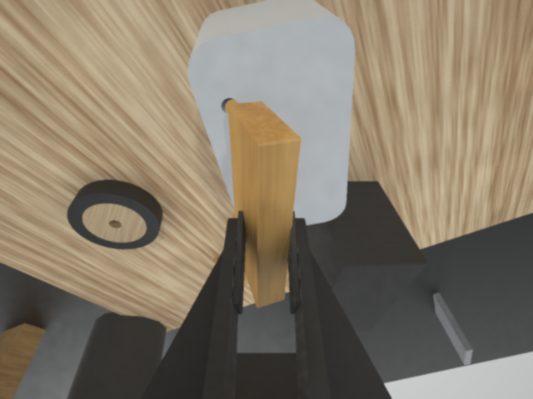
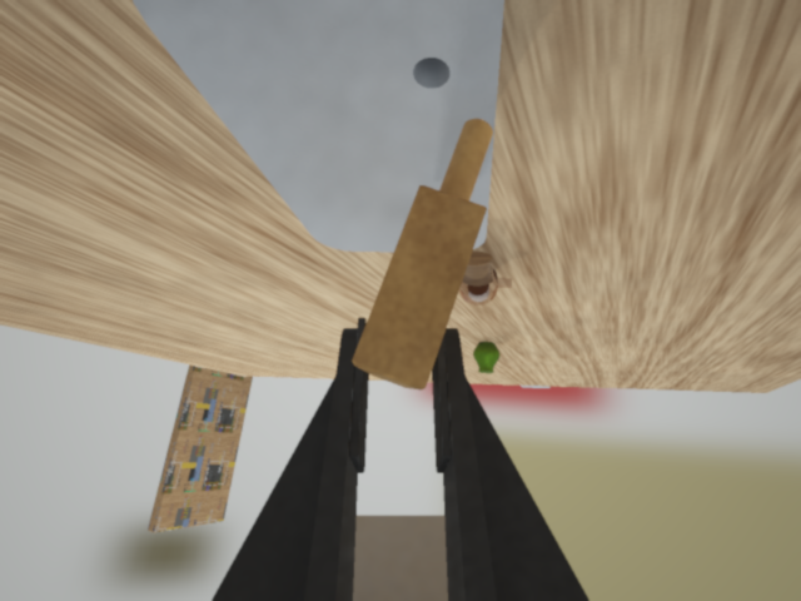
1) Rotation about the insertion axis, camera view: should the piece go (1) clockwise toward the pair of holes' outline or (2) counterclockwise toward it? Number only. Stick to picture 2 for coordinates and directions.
2
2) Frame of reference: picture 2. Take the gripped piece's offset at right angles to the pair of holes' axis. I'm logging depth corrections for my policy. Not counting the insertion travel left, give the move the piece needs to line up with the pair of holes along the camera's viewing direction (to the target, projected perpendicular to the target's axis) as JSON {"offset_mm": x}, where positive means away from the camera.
{"offset_mm": -1.8}
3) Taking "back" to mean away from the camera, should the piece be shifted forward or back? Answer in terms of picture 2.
forward
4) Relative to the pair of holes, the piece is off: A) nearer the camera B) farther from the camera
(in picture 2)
B
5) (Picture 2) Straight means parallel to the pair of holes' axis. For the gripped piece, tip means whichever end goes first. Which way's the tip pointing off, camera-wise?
Toward the camera.
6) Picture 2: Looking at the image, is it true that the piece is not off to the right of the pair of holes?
No
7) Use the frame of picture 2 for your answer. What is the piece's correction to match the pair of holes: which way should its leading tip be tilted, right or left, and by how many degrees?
Left, 15 degrees
